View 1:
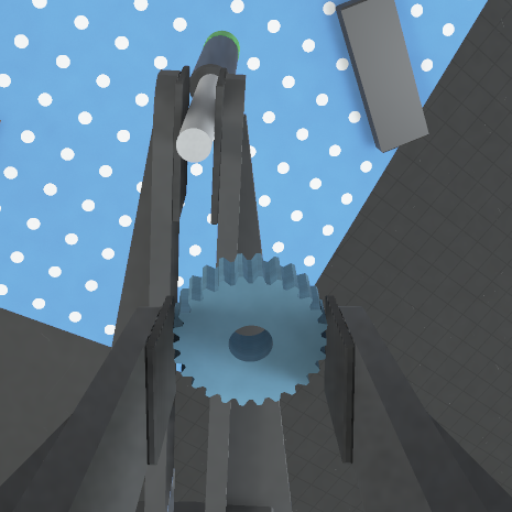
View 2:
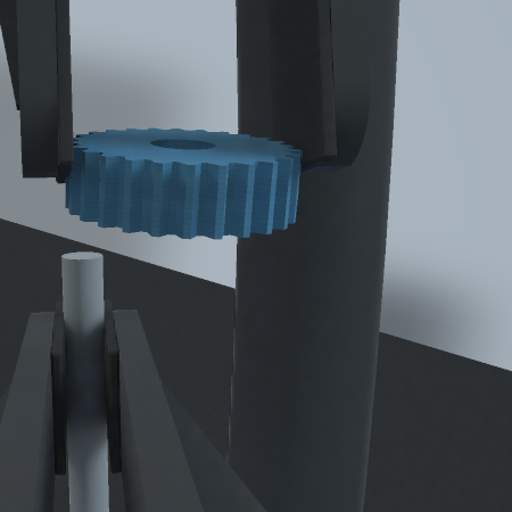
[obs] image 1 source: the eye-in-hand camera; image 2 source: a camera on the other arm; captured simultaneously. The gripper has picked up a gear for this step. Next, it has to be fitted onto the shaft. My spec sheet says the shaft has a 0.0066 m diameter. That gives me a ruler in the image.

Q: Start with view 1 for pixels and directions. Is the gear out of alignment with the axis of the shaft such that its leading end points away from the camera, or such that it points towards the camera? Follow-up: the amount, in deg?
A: towards, 6°
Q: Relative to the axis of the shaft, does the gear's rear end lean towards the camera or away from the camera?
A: away
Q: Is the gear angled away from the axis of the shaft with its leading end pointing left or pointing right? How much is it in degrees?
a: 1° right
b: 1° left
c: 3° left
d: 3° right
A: c
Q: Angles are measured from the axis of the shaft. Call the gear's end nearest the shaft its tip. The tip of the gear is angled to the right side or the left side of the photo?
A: It is angled to the left side.
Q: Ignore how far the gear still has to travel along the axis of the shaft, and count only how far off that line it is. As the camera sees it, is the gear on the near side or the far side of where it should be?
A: the far side
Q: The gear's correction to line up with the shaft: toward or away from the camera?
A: Toward
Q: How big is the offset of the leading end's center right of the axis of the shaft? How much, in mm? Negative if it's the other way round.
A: +14.0
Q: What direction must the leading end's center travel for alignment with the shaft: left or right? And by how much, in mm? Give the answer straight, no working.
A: left, 14.0 mm
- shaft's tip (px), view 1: (193, 145)
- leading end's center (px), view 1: (249, 318)
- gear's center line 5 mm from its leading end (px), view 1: (250, 334)
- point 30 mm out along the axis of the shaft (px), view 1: (178, 199)
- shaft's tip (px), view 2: (82, 255)
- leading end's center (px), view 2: (179, 208)
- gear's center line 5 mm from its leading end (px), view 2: (181, 168)
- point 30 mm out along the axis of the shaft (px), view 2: (76, 64)
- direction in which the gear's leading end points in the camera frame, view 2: [-0.03, 0.97, 0.25]
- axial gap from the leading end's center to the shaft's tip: 11.0 mm
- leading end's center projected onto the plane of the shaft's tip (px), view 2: (180, 297)
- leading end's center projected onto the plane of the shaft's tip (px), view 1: (249, 291)
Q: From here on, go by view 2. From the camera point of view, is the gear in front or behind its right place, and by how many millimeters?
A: In front, 28.7 mm
